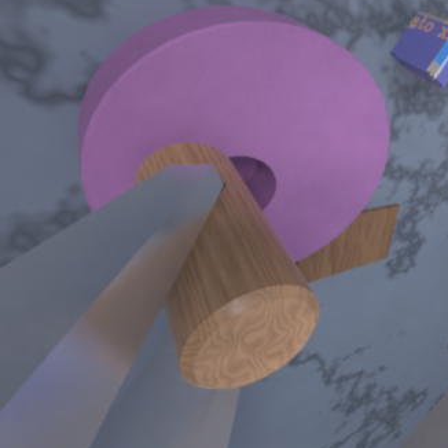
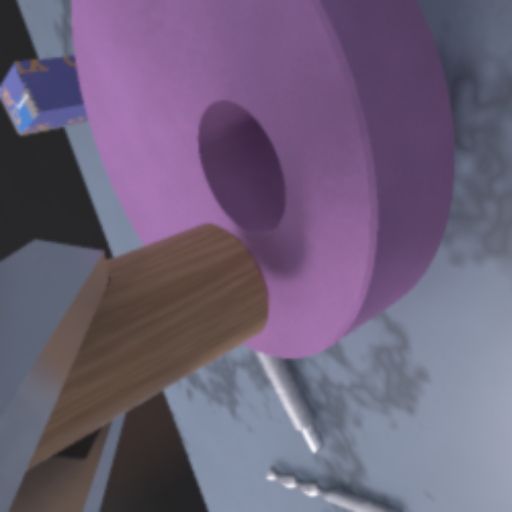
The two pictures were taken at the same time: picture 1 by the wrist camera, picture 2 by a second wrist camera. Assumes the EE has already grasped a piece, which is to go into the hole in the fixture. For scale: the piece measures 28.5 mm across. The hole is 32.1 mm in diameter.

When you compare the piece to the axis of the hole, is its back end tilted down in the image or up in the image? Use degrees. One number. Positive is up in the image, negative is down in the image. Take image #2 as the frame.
0
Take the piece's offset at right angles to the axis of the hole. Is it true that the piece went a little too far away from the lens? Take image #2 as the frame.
Yes
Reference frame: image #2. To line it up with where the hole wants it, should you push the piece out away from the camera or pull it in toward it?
Pull in
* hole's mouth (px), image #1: (235, 191)
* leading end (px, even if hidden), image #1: (187, 177)
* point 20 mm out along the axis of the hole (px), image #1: (251, 218)
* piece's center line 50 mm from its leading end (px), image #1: (227, 269)
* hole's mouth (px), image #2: (239, 170)
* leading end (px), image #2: (235, 277)
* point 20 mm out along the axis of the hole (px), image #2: (160, 195)
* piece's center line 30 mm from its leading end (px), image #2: (108, 338)
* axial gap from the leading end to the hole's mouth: 10 mm
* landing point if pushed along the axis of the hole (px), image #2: (269, 261)
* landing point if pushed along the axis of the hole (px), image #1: (181, 164)
